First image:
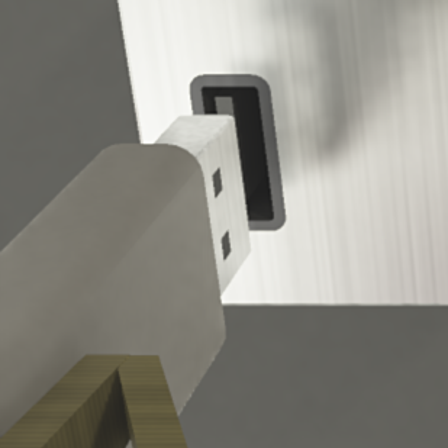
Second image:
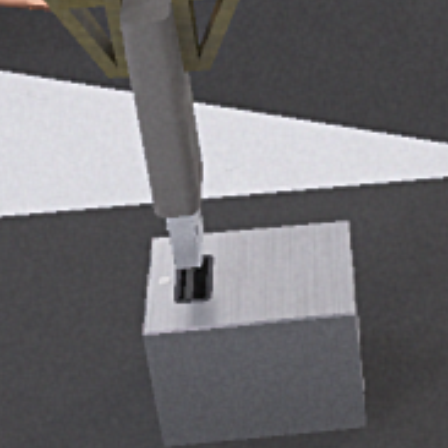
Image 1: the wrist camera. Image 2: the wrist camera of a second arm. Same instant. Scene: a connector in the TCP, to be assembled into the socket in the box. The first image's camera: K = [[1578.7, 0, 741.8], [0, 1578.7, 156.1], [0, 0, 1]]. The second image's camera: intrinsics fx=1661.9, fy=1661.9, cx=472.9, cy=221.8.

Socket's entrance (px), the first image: (238, 154)
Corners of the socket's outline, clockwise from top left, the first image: (200, 85), (257, 85), (274, 220), (219, 220)
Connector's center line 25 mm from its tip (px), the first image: (95, 337)
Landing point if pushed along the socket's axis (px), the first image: (239, 153)
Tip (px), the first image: (215, 184)
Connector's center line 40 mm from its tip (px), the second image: (155, 45)
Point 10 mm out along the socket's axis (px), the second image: (186, 232)
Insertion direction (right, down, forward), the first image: [0.00, -0.39, 0.92]
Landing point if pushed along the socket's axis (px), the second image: (194, 278)
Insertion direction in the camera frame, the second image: [0.04, 0.83, 0.56]

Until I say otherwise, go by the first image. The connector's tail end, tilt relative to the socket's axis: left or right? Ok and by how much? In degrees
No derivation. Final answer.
0°

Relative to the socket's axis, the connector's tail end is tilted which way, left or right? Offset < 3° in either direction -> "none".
none
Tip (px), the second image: (189, 249)
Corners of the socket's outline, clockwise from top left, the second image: (182, 260), (208, 257), (206, 298), (179, 300)
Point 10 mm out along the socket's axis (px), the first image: (200, 203)
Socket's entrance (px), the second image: (193, 278)
